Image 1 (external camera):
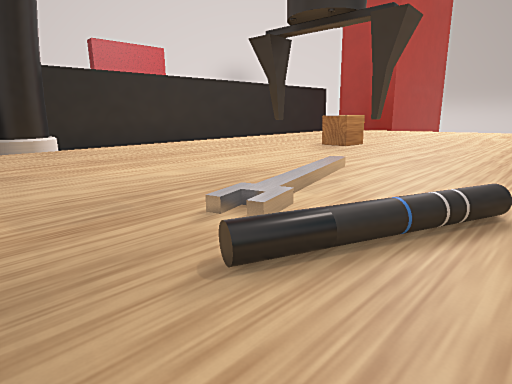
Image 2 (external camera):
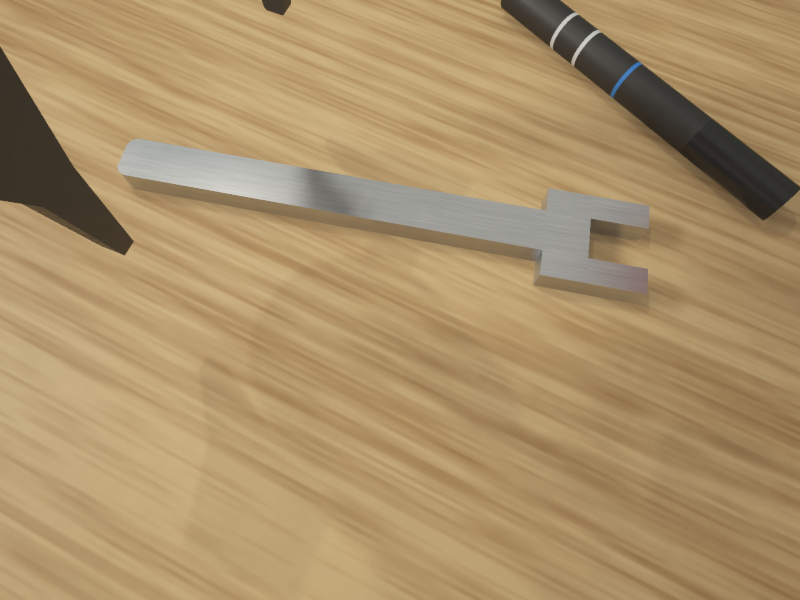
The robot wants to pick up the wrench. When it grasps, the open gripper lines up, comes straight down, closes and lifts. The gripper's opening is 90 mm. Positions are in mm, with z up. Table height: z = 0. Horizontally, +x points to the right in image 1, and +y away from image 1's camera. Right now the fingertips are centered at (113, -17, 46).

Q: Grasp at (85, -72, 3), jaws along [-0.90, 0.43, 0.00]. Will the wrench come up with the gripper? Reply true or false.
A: true
